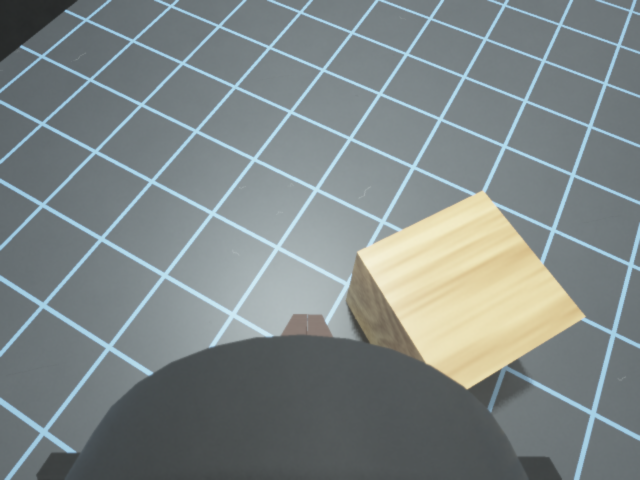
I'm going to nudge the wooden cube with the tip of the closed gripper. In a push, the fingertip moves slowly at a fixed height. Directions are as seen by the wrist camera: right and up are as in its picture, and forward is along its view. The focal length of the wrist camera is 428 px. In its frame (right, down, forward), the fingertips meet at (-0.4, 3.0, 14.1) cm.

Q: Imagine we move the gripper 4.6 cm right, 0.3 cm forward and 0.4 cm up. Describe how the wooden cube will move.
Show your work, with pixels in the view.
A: The push goes from (307, 331) to (443, 318).
In the view, it goes mostly right.
The center of mass is at (445, 307). Projected to the push's height, it's at (461, 290).
The push's line passes below the center of mass.
Pushing right, below the center of mass, turns it counterclockwise.
Answer: It slides, and turns counterclockwise by about 10° (seen from above).
